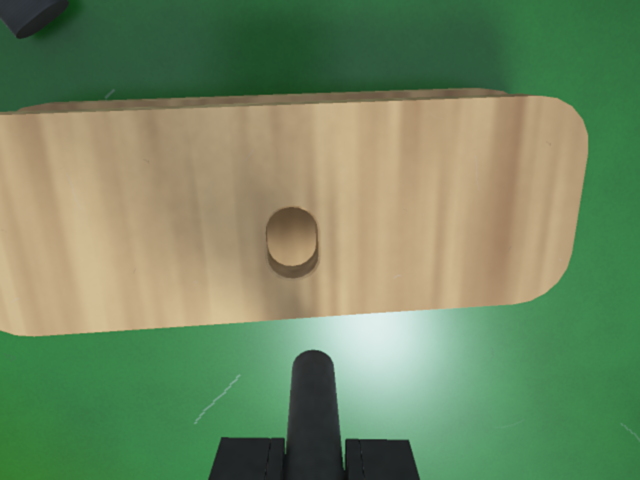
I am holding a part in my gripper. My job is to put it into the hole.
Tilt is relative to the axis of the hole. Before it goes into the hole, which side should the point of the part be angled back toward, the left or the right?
It should be angled back toward the left.
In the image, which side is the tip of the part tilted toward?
Right
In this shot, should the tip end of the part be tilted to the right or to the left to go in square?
It should be tilted to the left.
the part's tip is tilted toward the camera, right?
no
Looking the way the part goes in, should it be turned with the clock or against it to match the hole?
Against it
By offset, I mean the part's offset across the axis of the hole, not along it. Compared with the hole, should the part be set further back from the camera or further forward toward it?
Further forward
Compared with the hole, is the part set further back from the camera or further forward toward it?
Further back
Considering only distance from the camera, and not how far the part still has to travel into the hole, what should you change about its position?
Move it closer to the camera
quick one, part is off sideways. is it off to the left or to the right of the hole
to the right
